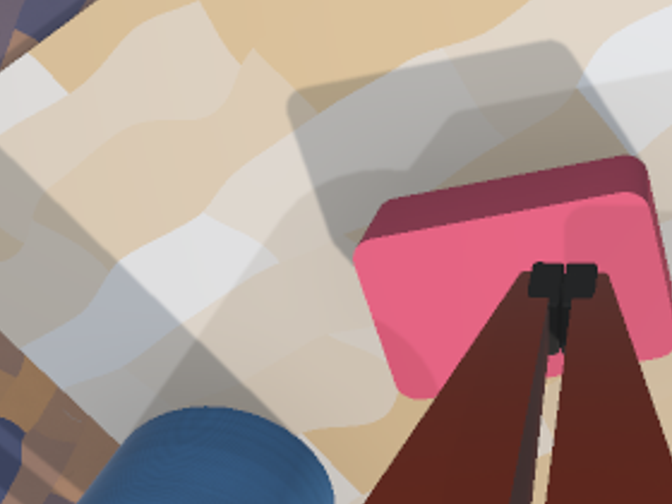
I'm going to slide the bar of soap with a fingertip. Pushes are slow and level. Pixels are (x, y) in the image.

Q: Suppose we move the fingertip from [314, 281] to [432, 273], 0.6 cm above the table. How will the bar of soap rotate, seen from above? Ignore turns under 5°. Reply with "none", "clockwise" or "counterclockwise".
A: none
